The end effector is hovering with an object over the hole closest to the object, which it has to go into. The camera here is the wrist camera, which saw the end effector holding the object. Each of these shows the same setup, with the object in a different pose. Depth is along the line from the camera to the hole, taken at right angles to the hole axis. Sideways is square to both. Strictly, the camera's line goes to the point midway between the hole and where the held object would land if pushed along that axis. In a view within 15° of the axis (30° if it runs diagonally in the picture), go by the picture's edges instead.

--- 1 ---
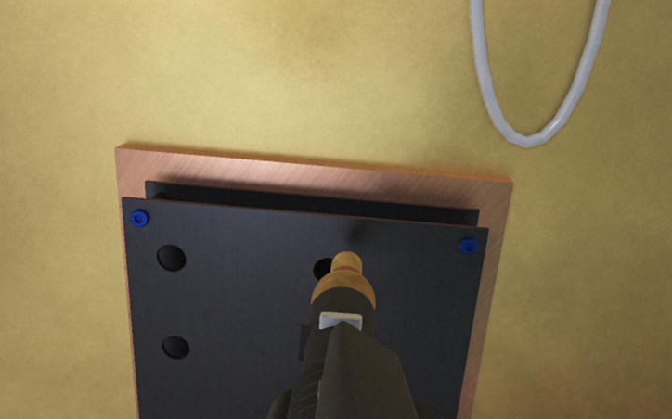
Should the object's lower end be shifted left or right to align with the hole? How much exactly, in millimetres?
5.2 mm left
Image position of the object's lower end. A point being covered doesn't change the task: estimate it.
(347, 263)
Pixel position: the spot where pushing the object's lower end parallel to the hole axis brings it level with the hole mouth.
(349, 247)

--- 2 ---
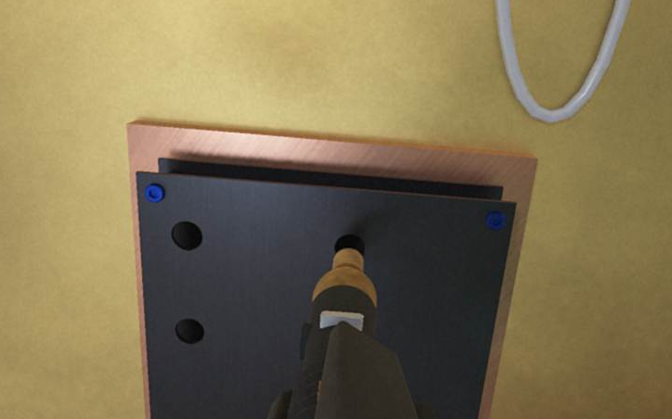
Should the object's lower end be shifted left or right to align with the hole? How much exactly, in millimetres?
0.0 mm
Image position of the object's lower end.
(348, 260)
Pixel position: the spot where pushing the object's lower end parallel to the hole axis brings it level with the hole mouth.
(349, 248)

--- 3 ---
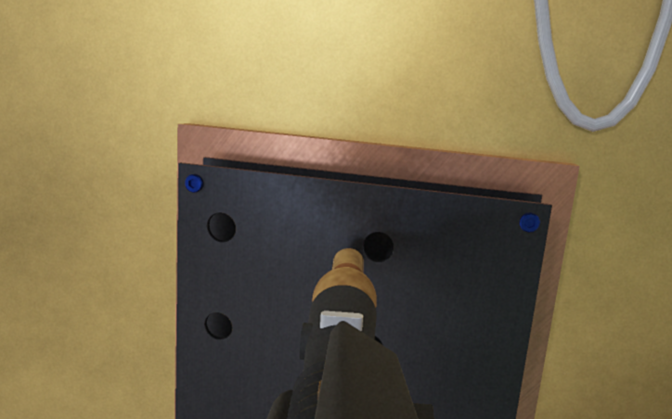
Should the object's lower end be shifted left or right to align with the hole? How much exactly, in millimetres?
5.5 mm right
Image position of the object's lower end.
(348, 260)
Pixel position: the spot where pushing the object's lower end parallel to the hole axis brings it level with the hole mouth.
(353, 253)

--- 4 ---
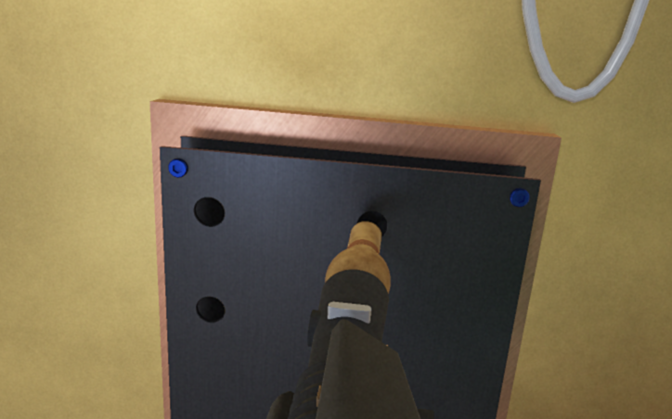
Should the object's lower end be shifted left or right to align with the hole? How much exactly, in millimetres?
1.5 mm right
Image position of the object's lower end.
(366, 233)
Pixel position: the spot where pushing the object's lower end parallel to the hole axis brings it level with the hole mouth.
(367, 220)

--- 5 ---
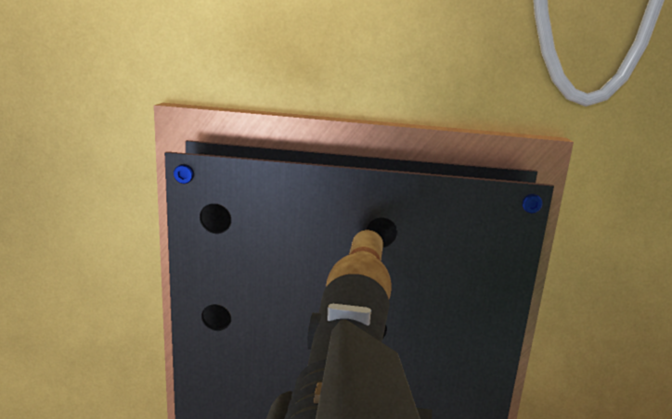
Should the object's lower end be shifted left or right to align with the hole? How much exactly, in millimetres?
3.8 mm right
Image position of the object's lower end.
(368, 242)
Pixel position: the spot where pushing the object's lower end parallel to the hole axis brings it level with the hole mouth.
(368, 233)
